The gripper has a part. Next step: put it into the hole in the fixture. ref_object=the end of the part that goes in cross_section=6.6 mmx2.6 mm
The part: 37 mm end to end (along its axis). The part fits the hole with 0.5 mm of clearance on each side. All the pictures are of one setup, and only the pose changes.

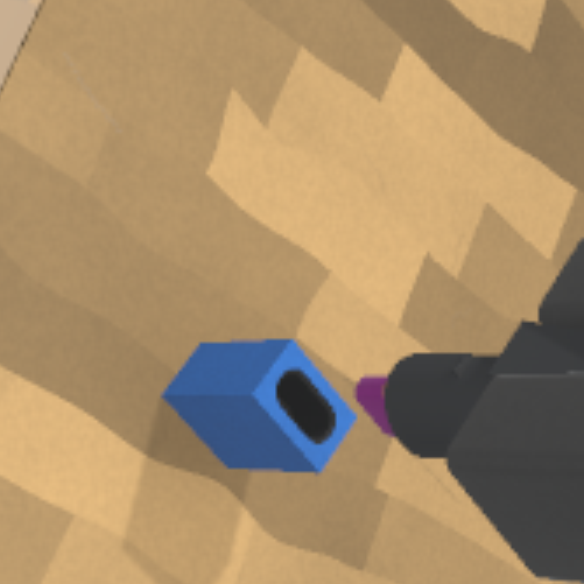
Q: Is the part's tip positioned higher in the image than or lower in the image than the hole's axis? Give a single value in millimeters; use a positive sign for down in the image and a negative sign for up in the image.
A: 0.0

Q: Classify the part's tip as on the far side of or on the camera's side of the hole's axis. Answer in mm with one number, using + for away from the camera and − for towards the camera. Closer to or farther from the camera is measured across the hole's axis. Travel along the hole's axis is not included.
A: 0.0
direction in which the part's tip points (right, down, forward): [-0.61, 0.00, 0.80]

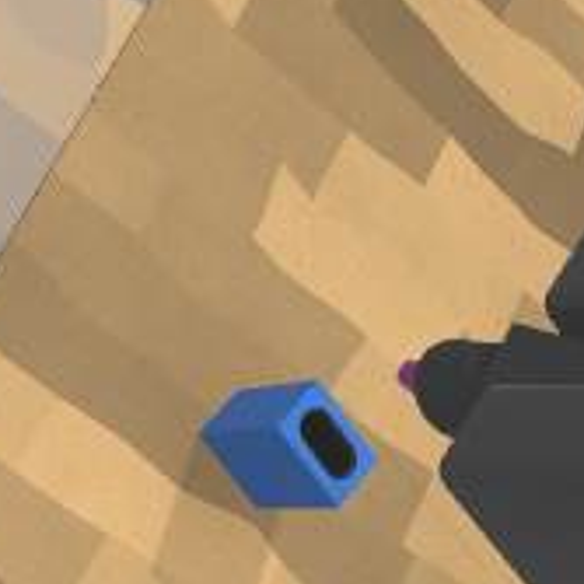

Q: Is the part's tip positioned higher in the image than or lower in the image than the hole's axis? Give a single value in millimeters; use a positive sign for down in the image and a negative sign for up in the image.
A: -4.6

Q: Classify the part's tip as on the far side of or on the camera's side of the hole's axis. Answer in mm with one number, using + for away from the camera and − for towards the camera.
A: -1.7
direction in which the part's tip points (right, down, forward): [-0.41, -0.06, 0.91]

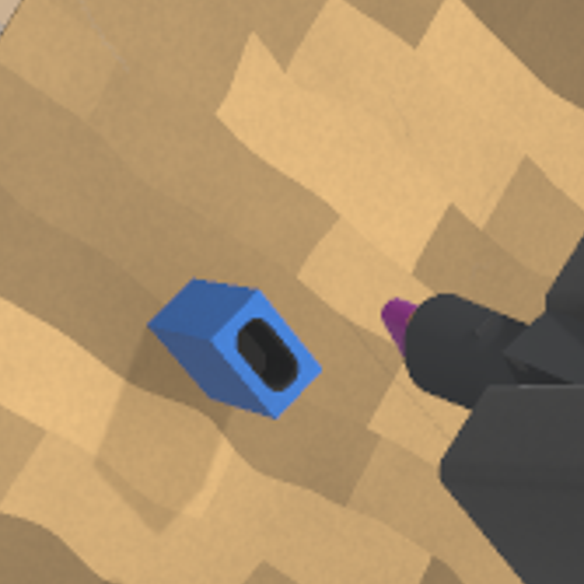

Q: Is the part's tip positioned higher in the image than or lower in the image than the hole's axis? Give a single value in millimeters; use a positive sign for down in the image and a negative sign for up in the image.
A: -5.0

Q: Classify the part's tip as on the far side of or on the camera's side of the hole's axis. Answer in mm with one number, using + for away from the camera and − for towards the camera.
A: 3.2
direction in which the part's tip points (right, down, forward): [-0.53, -0.29, 0.80]

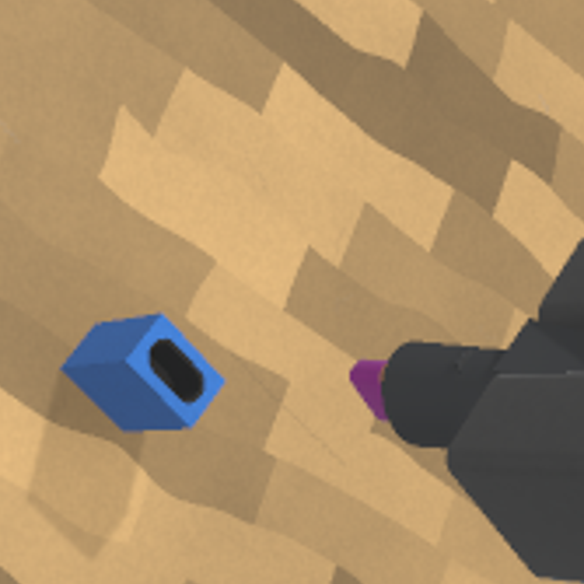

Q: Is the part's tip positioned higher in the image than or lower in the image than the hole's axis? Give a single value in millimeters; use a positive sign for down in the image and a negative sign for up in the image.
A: 3.5

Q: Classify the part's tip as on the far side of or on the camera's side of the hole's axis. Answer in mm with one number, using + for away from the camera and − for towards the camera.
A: -3.9
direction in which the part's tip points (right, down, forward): [-0.63, -0.07, 0.77]

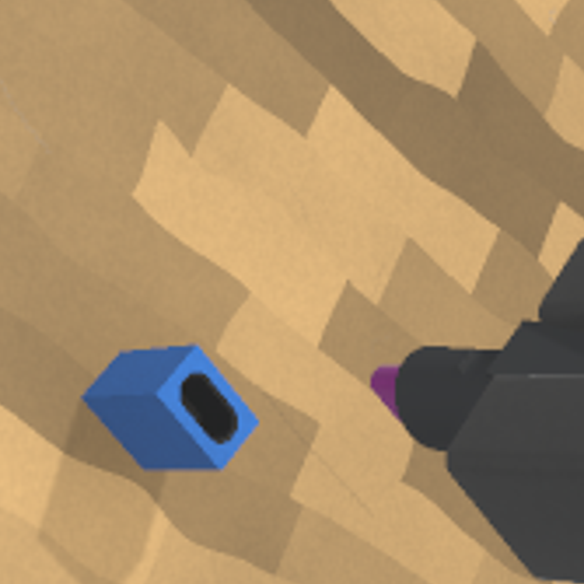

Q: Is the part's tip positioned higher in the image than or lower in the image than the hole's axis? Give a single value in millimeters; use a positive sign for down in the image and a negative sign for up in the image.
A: -0.5

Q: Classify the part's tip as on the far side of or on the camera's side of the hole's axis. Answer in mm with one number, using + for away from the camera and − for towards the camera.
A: 3.1
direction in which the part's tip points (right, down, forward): [-0.53, -0.04, 0.84]

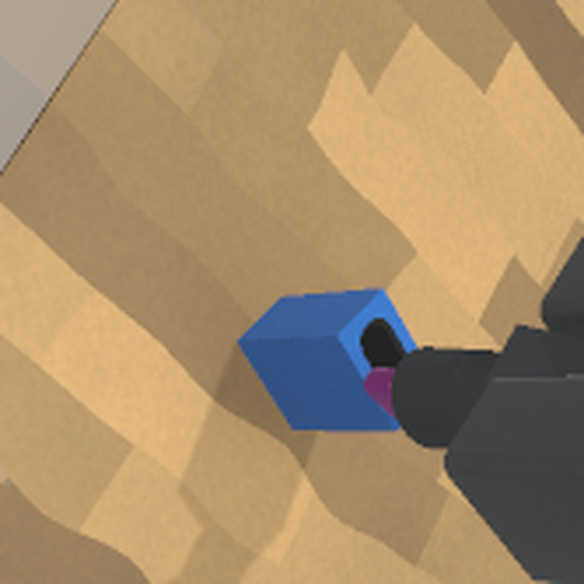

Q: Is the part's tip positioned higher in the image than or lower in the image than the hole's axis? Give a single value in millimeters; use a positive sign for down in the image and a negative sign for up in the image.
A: 3.2

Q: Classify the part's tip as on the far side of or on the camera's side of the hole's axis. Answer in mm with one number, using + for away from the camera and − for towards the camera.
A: -0.9
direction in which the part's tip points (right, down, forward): [-0.56, -0.04, 0.83]

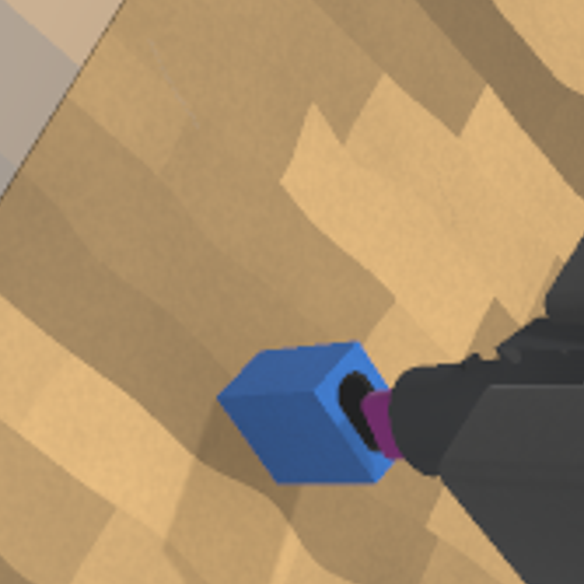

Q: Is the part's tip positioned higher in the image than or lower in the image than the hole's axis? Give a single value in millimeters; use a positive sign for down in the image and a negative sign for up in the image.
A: 1.3

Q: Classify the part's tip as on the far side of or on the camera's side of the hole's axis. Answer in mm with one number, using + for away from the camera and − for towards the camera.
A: -0.4
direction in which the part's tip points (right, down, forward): [-0.58, 0.08, 0.81]

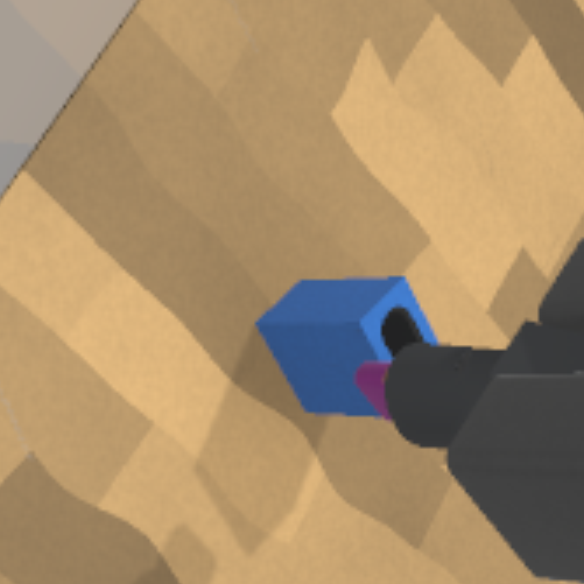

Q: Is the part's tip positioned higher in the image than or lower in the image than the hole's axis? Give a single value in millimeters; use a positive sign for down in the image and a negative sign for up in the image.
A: 4.0

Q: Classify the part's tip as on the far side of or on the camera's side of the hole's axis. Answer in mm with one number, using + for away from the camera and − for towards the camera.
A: -5.2
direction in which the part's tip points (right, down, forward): [-0.60, -0.06, 0.79]
